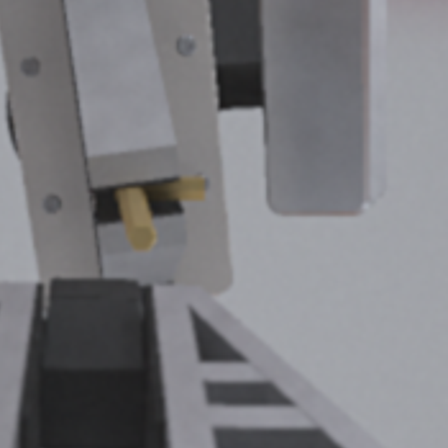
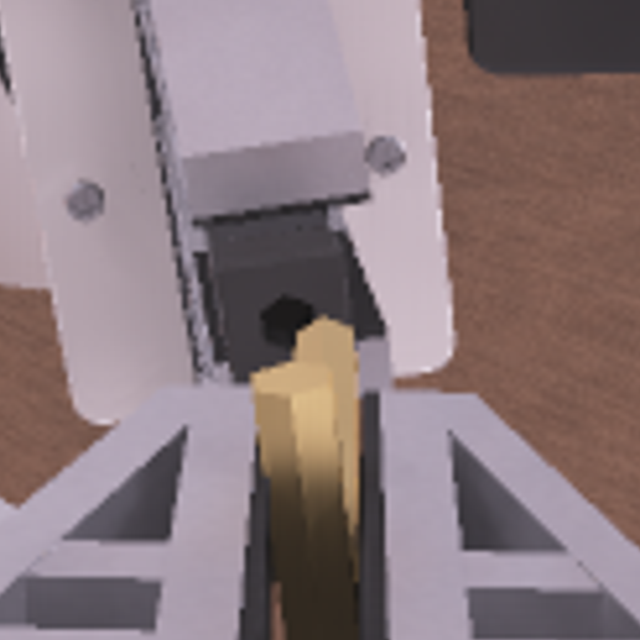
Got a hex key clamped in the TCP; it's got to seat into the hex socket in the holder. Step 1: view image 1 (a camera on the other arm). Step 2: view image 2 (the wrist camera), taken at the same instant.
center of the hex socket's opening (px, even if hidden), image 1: [94, 315]
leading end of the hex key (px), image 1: [142, 238]
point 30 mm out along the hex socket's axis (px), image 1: [95, 231]
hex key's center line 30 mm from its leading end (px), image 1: [131, 197]
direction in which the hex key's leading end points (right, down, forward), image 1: [0.05, 0.37, -0.93]
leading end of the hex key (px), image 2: [326, 345]
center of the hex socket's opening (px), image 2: [288, 323]
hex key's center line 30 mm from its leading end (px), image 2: [322, 548]
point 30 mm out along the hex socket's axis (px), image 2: [332, 470]
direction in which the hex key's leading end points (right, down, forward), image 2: [-0.02, -0.47, 0.88]
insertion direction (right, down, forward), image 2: [-0.14, -0.43, 0.89]
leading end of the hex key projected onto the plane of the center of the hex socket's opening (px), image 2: [290, 239]
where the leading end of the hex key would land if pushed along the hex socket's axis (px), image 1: [149, 308]

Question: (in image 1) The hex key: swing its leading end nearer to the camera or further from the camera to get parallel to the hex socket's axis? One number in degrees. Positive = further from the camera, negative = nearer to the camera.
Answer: 7

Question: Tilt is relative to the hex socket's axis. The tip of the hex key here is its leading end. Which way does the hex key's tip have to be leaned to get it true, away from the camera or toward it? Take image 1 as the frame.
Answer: Away

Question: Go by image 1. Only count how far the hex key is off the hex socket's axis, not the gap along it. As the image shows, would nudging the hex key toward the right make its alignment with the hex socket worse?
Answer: Yes

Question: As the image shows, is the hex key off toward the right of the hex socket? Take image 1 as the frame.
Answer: Yes

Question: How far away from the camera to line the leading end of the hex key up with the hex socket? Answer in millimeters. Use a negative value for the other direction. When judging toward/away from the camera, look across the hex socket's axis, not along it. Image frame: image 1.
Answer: 0.6

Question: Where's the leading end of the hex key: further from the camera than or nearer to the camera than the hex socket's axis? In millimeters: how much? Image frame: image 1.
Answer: nearer, 0.6 mm

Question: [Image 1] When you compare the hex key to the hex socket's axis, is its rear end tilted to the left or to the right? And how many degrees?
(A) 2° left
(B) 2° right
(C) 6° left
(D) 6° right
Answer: A
